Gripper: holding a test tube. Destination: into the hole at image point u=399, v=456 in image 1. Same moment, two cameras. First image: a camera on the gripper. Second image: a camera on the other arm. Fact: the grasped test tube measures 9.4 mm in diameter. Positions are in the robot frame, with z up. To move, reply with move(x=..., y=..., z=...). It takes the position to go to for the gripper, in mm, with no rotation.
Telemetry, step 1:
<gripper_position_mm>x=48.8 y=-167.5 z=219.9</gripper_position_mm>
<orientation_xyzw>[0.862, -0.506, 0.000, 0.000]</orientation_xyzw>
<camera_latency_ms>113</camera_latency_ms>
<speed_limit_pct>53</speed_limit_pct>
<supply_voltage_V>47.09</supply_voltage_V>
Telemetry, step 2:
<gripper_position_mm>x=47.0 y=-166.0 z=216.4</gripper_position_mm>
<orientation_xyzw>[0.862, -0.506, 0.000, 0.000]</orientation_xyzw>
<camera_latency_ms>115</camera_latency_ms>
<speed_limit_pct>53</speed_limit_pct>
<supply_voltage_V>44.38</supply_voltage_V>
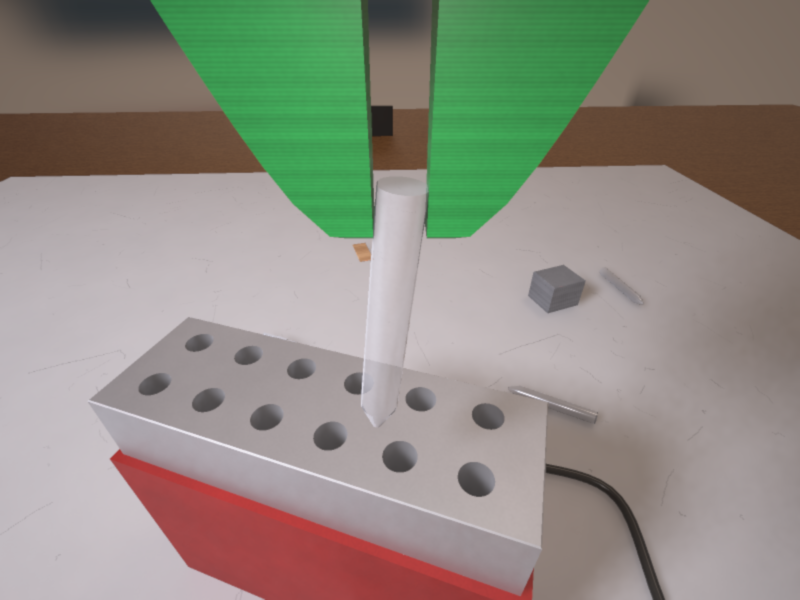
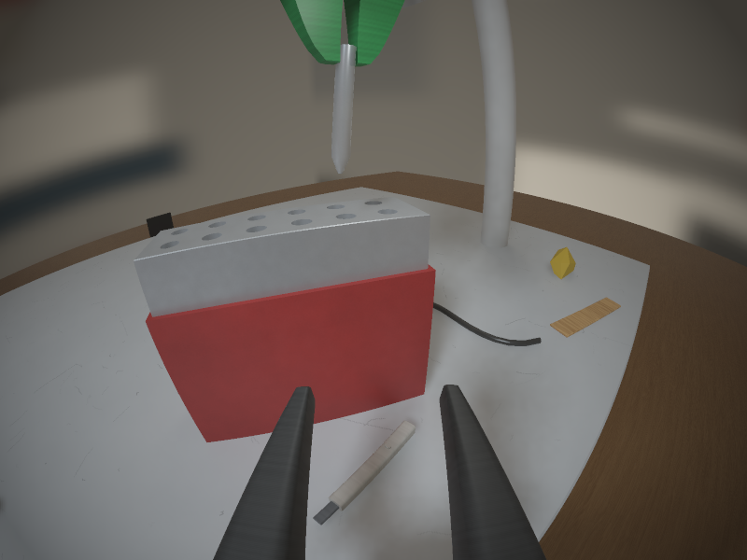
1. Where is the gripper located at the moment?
x=47.0 y=-166.0 z=216.4
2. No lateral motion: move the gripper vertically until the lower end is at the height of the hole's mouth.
move(x=47.0, y=-166.0, z=191.7)
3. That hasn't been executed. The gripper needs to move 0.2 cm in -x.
move(x=45.0, y=-166.0, z=216.4)
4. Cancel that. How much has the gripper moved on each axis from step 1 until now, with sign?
x=-1.8 y=1.5 z=-3.5
